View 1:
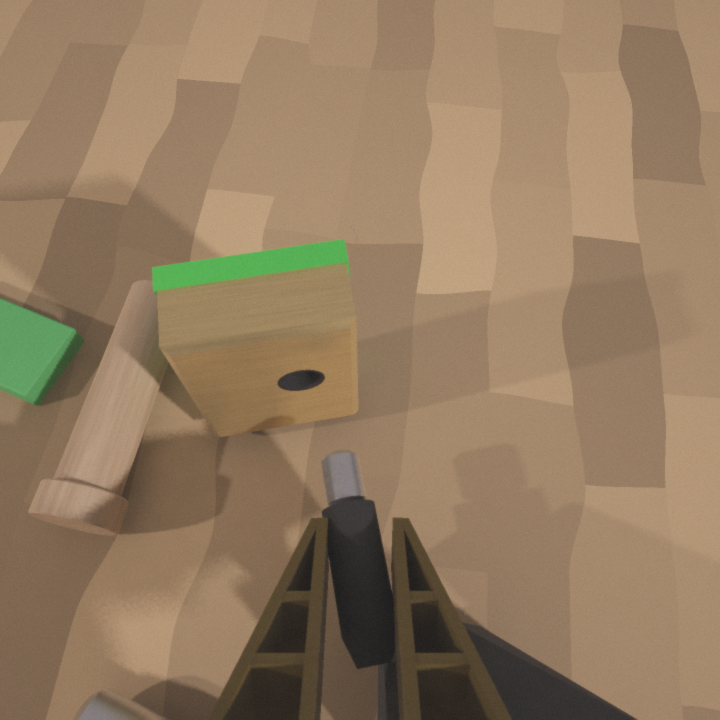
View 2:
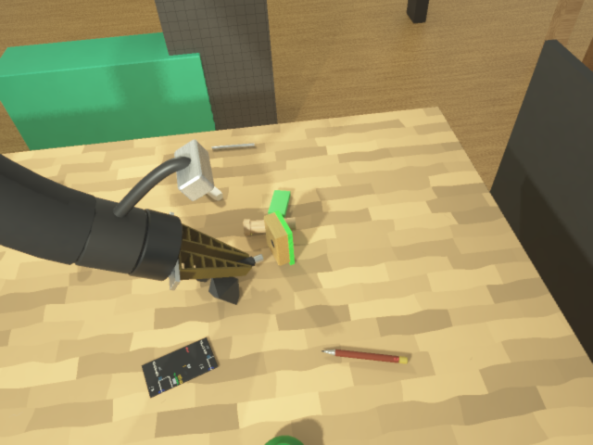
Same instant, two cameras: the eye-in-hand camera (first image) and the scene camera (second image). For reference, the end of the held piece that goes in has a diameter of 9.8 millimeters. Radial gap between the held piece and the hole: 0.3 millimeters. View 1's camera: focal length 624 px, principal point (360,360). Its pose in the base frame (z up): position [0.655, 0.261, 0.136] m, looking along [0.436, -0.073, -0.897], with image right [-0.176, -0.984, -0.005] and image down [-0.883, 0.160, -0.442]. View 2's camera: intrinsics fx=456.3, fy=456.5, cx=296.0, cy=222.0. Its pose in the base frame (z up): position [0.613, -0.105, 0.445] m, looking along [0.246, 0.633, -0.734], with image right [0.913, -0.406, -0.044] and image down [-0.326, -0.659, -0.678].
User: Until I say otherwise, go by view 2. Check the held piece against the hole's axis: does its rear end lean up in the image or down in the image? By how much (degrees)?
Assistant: 0°

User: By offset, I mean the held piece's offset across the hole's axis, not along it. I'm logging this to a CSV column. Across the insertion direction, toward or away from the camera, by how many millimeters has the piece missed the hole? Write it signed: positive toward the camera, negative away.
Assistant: -5.1

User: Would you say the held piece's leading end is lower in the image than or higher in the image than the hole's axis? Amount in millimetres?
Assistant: 12.2 mm lower

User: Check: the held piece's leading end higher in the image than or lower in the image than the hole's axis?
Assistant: Lower
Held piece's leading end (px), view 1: (338,454)
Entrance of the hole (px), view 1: (301,380)
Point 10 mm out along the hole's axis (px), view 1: (306,417)
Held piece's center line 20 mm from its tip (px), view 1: (352,531)
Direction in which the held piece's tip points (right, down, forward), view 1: [-0.18, -0.88, 0.44]
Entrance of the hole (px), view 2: (272,243)
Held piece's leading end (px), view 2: (263,257)
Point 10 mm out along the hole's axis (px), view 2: (265,246)
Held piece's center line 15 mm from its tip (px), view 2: (252,261)
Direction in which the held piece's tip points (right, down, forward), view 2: [0.91, -0.33, 0.25]
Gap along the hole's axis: 16.9 mm
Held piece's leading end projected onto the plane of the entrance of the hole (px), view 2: (275,252)
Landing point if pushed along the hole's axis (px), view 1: (328,394)
